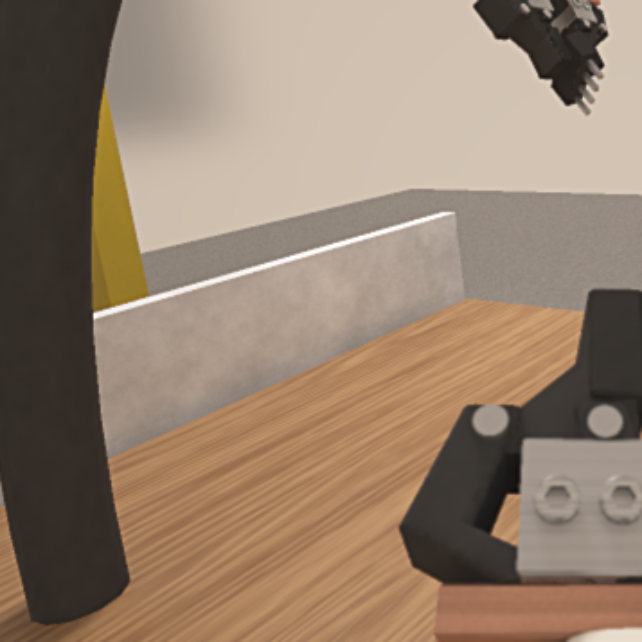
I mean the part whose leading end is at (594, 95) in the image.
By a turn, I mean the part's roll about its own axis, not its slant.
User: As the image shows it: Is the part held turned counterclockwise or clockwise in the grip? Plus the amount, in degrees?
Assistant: counterclockwise, 26°
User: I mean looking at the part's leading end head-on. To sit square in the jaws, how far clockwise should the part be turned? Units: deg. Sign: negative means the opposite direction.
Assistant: +26
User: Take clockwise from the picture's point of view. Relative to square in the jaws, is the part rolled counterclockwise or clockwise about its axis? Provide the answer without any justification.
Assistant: counterclockwise
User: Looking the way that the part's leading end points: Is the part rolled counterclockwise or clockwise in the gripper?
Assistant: clockwise
